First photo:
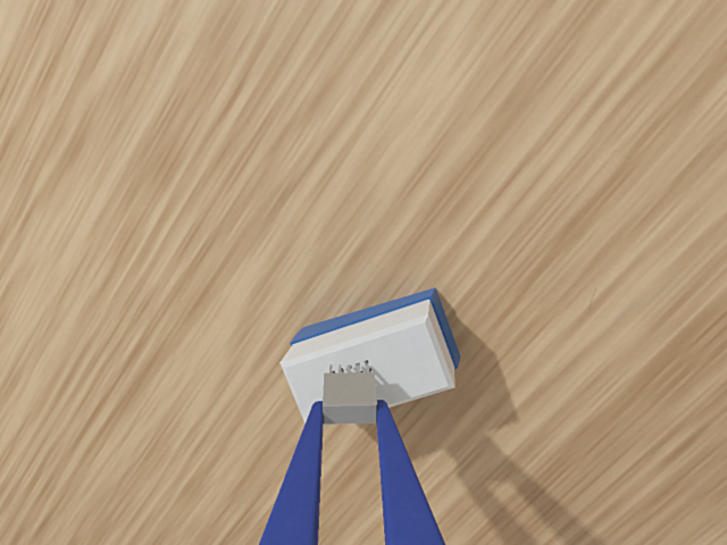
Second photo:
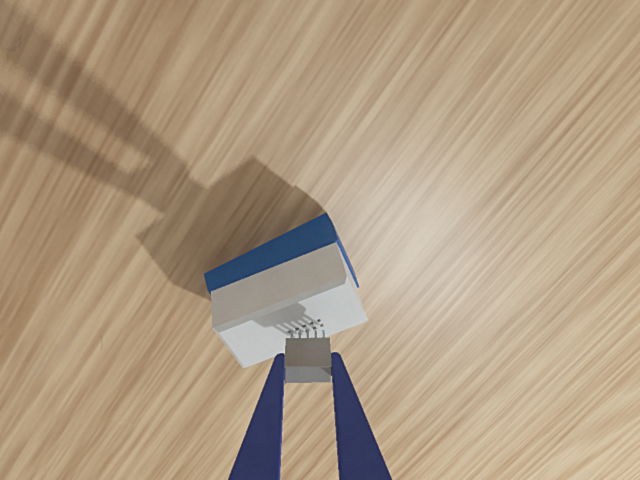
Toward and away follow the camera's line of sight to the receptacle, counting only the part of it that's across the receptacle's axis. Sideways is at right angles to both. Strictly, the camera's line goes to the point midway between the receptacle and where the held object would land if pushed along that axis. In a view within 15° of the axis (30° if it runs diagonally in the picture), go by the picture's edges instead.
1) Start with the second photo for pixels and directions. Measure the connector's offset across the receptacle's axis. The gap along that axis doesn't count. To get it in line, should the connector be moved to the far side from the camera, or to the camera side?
To the camera side, 1.4 mm.

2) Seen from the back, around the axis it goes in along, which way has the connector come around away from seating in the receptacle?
Clockwise

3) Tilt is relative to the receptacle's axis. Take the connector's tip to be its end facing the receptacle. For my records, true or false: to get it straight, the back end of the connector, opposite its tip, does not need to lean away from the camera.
False

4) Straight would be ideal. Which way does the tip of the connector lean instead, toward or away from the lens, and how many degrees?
Away from the lens, 14°

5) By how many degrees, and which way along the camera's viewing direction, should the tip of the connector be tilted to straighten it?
14° toward the camera

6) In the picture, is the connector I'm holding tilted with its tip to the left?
No
